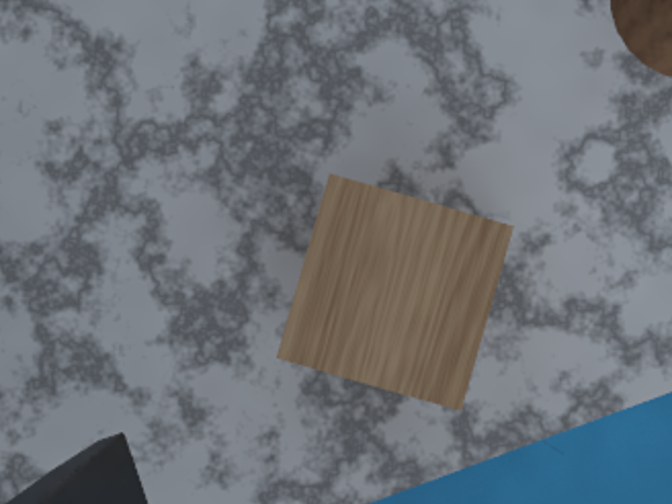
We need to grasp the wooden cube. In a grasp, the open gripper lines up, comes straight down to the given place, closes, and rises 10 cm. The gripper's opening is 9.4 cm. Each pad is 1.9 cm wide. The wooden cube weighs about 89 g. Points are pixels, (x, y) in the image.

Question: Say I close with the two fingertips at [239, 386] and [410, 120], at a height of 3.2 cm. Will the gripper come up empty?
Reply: No
